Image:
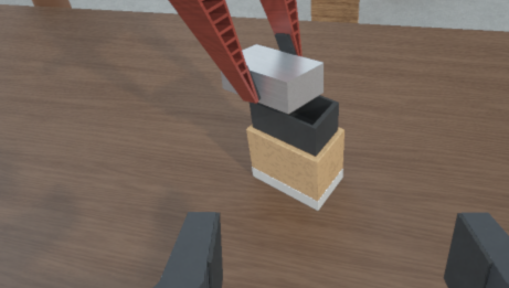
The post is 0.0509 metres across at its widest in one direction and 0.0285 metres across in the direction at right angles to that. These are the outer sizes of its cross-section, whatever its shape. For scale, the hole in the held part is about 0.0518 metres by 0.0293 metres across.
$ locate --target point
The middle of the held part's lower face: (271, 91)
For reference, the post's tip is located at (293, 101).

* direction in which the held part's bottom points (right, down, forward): [0.05, 0.89, 0.46]
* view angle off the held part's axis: 63.7°
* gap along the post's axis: 7 mm
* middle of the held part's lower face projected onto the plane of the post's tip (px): (272, 99)

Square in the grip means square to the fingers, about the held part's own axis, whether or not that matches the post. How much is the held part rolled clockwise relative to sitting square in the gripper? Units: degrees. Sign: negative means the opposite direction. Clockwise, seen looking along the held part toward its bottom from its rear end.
-0.1

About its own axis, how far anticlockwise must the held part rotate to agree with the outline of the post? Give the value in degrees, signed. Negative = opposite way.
5.2

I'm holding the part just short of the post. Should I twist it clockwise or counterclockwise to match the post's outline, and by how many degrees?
Counterclockwise, 5.2 degrees.

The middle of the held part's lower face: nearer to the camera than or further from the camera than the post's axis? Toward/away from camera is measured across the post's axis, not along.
further

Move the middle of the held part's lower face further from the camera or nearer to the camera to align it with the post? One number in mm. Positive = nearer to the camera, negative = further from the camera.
3

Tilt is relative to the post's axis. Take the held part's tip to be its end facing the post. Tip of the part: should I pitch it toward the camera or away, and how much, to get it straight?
Away, 12.6°

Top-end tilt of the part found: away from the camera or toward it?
The top end is tilted 12.6° away from the camera.
